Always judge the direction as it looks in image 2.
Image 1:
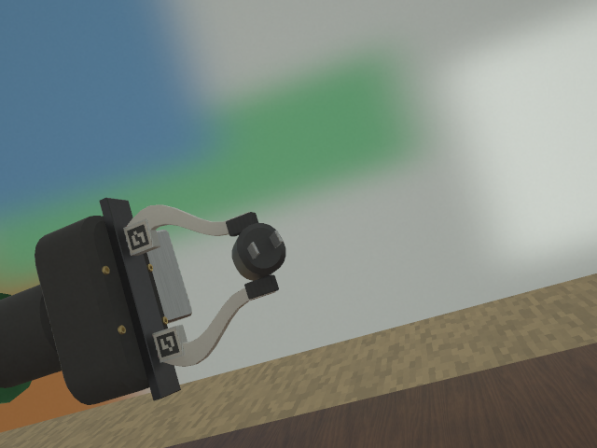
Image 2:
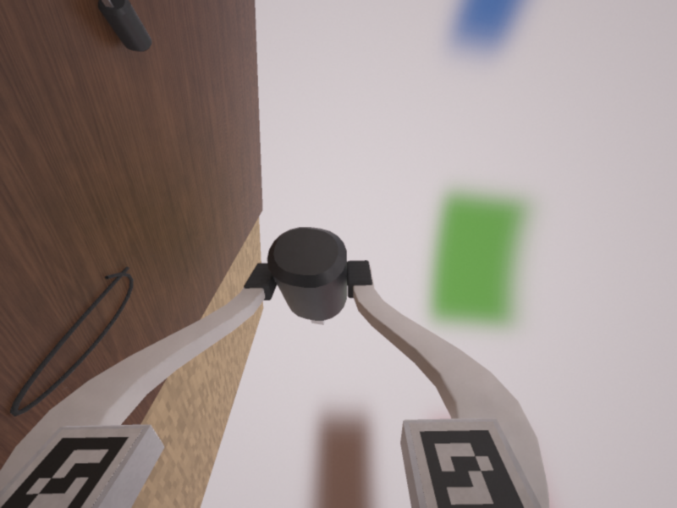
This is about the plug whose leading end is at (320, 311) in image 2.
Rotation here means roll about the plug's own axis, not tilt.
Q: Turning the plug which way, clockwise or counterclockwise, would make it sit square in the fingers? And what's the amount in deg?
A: counterclockwise, 11°
